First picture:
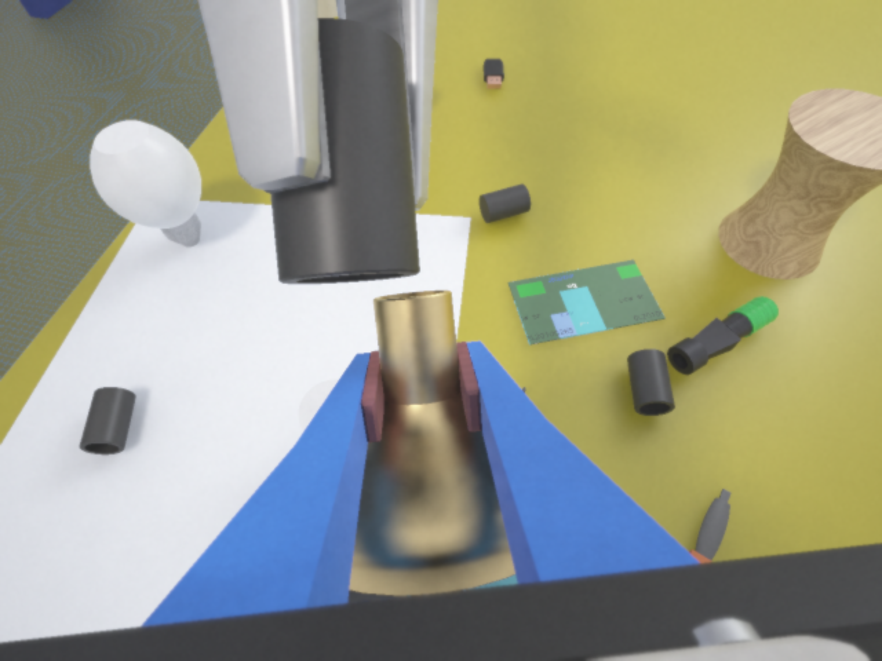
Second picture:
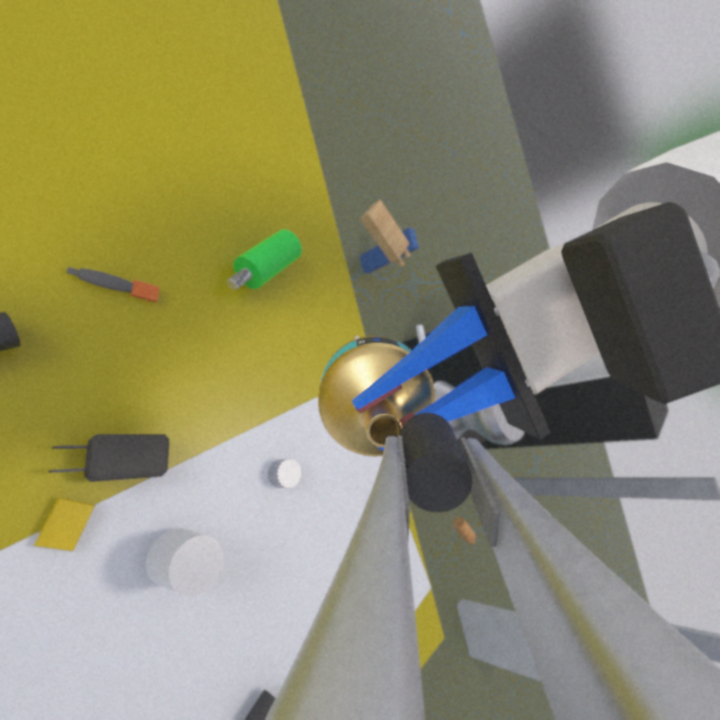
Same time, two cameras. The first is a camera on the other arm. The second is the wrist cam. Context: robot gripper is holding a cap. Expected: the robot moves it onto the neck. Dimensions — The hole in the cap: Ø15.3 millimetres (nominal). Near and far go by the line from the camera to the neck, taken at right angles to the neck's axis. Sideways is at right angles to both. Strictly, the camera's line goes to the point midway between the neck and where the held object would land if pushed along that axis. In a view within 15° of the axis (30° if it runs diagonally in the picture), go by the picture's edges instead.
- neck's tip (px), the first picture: [412, 294]
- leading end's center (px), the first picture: [351, 278]
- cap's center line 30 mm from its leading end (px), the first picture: [333, 65]
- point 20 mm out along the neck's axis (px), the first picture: [399, 174]
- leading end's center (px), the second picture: [426, 437]
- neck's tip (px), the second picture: [384, 431]
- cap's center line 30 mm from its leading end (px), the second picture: [437, 481]
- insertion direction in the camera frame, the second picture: [-0.05, -0.23, 0.97]
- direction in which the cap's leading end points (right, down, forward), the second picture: [0.04, -0.25, 0.97]
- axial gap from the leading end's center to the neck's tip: 4.0 mm
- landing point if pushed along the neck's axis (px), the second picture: [424, 432]
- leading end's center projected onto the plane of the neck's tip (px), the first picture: [354, 306]
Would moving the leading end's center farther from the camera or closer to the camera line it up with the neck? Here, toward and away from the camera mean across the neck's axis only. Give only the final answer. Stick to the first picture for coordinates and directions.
farther
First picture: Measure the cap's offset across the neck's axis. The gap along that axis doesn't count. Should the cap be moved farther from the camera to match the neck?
Yes
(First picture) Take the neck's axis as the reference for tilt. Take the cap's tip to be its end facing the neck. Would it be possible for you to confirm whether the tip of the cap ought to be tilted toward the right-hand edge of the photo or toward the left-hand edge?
It ought to be tilted toward the right-hand edge.
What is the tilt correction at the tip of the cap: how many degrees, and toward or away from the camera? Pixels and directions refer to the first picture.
5° away from the camera
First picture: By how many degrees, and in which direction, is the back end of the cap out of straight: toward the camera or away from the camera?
5°, away from the camera
